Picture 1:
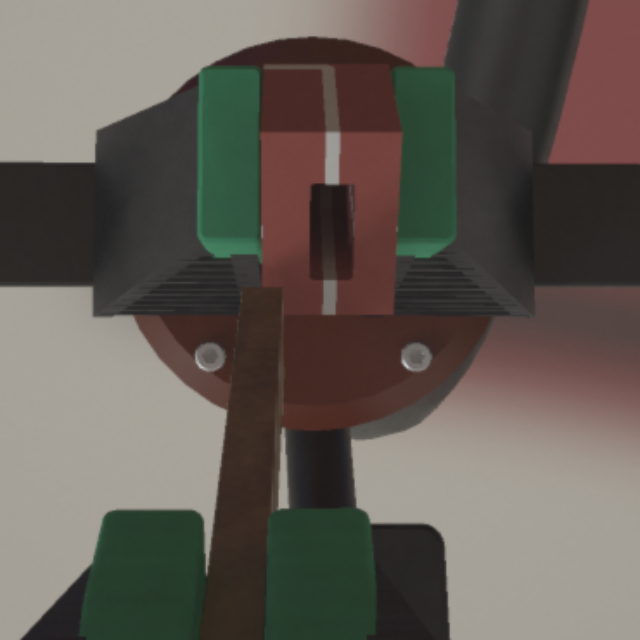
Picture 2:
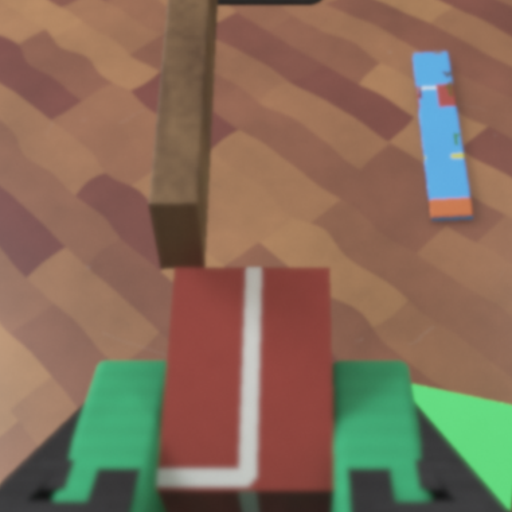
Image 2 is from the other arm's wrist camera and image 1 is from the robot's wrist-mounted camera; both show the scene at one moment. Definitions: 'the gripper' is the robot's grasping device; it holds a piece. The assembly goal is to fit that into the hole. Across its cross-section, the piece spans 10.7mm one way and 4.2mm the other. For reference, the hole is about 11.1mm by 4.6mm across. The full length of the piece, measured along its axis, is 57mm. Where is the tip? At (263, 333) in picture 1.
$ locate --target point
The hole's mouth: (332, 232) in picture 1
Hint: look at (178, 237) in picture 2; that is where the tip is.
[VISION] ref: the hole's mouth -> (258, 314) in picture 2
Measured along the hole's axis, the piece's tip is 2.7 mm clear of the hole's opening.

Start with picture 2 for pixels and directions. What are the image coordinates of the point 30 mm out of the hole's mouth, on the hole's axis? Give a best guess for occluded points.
(265, 72)
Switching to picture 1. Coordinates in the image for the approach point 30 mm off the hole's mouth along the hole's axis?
(343, 405)
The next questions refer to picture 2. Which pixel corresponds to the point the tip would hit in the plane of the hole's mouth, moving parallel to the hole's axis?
(175, 264)
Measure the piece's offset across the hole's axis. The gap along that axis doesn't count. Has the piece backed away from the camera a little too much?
No
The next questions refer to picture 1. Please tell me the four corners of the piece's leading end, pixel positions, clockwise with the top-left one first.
(242, 286), (283, 287), (284, 378), (244, 378)
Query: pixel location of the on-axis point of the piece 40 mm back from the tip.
(242, 585)
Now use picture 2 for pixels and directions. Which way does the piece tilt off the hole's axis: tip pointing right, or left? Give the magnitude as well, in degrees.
right, 0.7°
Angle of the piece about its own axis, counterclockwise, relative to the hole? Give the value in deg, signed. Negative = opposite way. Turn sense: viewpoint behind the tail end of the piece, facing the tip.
0.6
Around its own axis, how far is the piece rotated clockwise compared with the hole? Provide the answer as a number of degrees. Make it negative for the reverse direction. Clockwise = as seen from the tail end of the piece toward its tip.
-0.6
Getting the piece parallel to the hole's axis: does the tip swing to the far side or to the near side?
far side
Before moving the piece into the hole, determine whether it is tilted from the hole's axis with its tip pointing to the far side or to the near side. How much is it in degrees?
near side, 4.3°
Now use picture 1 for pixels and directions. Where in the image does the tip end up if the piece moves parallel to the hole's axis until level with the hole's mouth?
(263, 319)
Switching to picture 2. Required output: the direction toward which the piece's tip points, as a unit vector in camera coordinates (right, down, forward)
[0.02, 0.78, -0.63]
